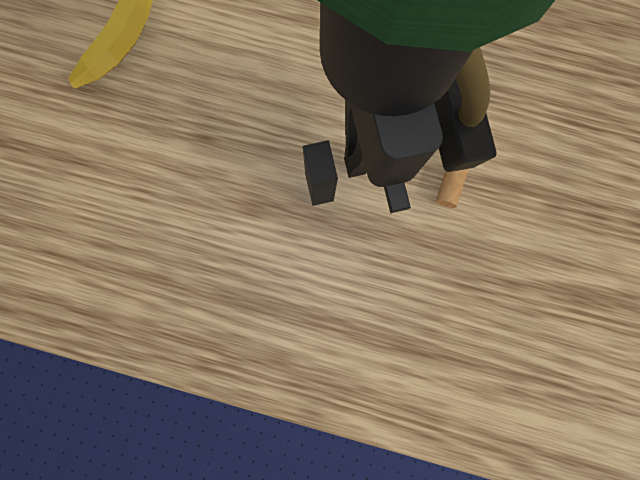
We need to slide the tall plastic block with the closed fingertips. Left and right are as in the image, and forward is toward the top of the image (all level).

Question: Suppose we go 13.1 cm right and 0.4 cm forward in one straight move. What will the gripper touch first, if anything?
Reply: The rod
